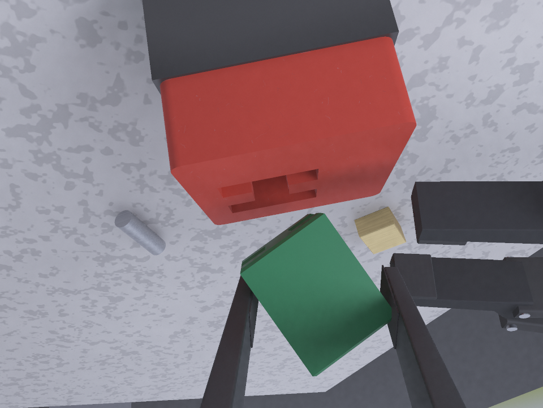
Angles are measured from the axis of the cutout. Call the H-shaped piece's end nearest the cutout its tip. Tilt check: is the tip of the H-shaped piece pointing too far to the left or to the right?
left
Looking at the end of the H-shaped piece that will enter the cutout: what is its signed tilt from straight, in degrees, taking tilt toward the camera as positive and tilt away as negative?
16°
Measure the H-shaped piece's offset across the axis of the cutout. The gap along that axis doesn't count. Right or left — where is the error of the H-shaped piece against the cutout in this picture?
Left
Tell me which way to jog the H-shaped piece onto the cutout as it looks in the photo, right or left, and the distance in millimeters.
Right, 1.0 millimeters
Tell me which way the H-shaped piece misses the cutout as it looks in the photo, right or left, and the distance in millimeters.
Left, 1.0 millimeters
